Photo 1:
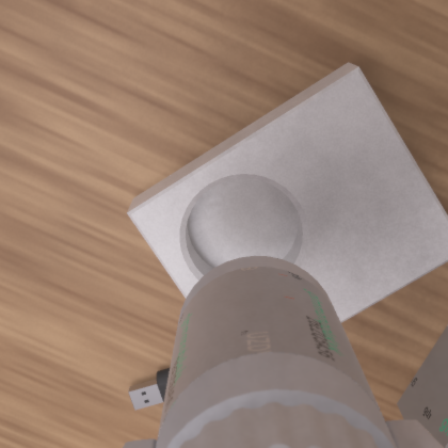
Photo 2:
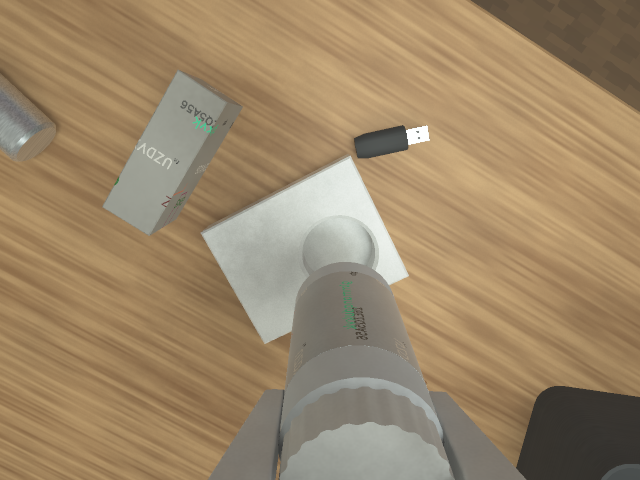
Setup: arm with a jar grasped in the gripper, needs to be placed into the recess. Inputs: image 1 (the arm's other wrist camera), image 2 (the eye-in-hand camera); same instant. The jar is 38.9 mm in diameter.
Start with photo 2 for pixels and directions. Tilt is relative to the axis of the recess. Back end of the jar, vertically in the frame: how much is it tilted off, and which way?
4°, down
